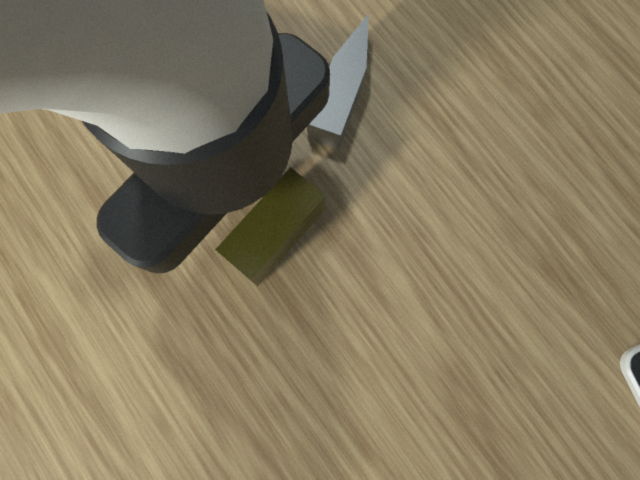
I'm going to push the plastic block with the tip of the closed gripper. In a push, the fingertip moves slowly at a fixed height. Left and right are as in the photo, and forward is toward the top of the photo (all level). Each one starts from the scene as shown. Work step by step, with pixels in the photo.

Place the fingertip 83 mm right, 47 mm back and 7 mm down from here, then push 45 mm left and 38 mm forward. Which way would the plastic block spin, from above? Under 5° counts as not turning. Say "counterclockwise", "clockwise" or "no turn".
Center of mass: [273, 228]
Path: [375, 268] to [303, 208]
Looking along the push, its line passes 23 mm right of the center of mass.
Pushing on the right turns it counterclockwise.
Answer: counterclockwise

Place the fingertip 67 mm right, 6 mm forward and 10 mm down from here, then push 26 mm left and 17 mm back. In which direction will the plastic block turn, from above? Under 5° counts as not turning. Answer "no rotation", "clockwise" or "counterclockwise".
Center of mass: [273, 228]
Path: [347, 187] to [306, 213]
The line of the push goes through the center of mass.
That leaves almost no lever to turn it.
Answer: no rotation

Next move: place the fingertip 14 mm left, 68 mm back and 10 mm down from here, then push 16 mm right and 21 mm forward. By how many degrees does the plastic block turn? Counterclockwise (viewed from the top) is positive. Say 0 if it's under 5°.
Center of mass: [273, 228]
Path: [218, 301] to [245, 268]
The line of the push goes through the center of mass.
That leaves almost no lever to turn it.
Answer: 0

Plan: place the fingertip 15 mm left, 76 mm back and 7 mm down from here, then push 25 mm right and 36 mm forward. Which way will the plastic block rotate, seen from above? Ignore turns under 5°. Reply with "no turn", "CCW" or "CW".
Center of mass: [273, 228]
Path: [214, 314] to [256, 255]
The line of the push goes through the center of mass.
That leaves almost no lever to turn it.
Answer: no turn

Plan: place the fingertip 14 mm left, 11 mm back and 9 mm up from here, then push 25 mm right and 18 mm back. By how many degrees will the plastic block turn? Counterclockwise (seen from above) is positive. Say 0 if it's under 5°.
Center of mass: [273, 228]
Path: [215, 203] to [256, 233]
Looking along the push, its line passes 9 mm right of the center of mass.
Pushing on the right turns it counterclockwise.
Answer: 11

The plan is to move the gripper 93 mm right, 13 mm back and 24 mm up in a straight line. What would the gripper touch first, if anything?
Path of the gripper's tip: [241, 190] to [397, 200]
Height above the table: 14 mm to 38 mm
After 12 mm, a finger hits the plastic block at [267, 201].
Answer: The plastic block
